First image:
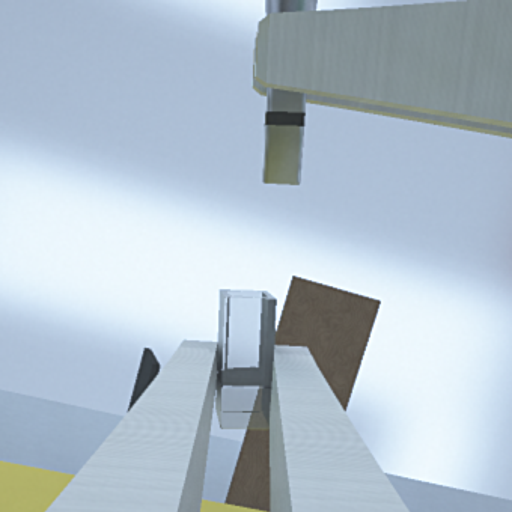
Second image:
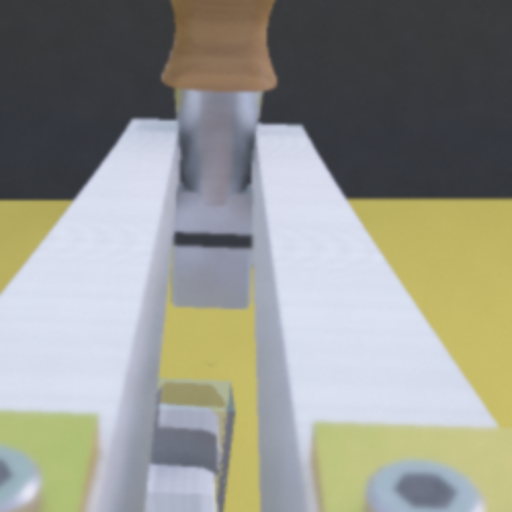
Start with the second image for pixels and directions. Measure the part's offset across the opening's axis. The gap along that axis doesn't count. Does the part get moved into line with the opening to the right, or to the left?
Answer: left
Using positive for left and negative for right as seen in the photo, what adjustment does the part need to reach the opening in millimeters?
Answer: +1.9 mm
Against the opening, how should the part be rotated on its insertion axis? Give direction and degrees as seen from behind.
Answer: Anticlockwise 5°
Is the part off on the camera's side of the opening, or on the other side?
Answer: the camera's side
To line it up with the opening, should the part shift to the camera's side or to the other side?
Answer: the other side
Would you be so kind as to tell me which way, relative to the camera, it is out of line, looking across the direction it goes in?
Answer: Toward the camera
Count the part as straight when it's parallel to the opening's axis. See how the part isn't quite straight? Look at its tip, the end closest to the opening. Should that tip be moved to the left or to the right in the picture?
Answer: Left
